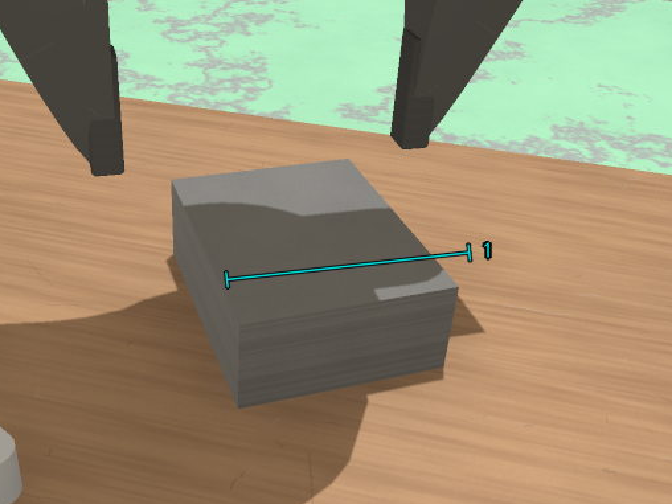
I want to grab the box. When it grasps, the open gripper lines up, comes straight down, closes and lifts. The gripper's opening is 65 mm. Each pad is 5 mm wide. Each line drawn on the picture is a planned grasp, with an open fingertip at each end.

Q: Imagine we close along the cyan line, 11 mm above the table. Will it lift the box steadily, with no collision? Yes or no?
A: No
